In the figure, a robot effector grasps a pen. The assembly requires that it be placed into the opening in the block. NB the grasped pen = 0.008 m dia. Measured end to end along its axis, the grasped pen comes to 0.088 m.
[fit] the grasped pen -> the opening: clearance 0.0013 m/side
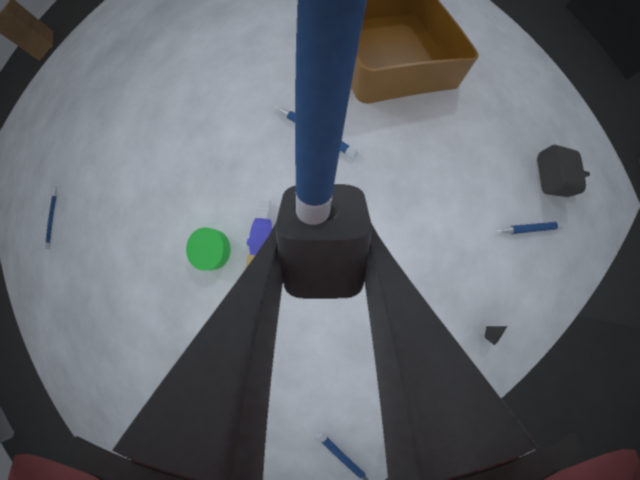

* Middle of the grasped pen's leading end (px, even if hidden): (312, 212)
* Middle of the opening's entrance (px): (316, 209)
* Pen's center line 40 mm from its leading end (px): (326, 53)
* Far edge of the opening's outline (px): (316, 198)
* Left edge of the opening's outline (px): (296, 209)
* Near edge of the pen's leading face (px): (312, 223)
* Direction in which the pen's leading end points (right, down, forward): [-0.09, 0.42, 0.90]
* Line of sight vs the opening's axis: 58°
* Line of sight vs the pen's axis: 33°
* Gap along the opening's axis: 1.9 mm
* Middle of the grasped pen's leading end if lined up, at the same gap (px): (316, 202)
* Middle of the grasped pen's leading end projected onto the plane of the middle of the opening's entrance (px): (312, 218)
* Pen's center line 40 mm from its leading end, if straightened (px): (310, 35)
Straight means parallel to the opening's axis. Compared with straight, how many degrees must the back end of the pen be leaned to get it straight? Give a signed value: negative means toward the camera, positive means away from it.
+24°
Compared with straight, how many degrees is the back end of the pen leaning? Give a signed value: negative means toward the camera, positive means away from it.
-24°
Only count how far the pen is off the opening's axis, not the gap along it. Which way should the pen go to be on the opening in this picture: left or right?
right
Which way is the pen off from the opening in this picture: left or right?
left
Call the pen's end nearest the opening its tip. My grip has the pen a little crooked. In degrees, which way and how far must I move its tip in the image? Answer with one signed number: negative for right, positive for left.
-3°
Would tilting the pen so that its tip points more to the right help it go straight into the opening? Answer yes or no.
yes
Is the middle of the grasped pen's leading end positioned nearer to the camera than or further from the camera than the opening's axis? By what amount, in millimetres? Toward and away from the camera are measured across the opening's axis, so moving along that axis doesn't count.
Nearer, 4.4 mm
